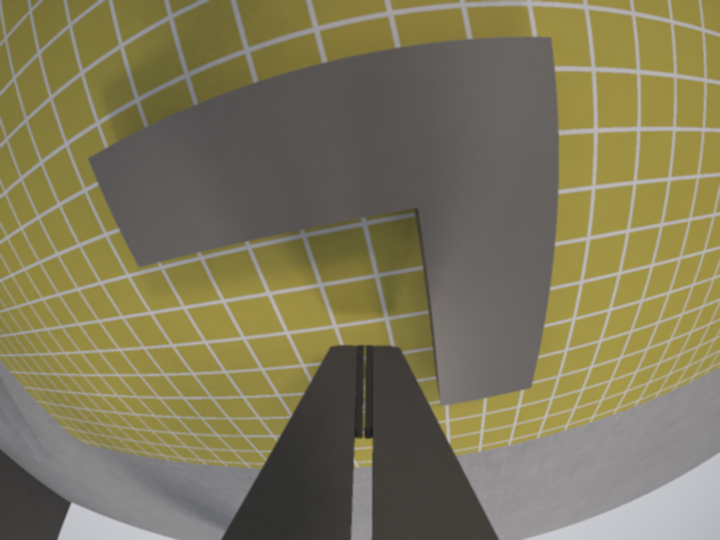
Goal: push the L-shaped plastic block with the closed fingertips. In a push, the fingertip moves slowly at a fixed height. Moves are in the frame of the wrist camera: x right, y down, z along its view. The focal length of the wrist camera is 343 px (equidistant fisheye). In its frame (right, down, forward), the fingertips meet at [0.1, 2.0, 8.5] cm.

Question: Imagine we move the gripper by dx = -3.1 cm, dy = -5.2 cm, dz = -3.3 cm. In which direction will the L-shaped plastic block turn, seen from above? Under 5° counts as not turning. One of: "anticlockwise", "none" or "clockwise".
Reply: clockwise

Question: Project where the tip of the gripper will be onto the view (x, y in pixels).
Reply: [194, 97]
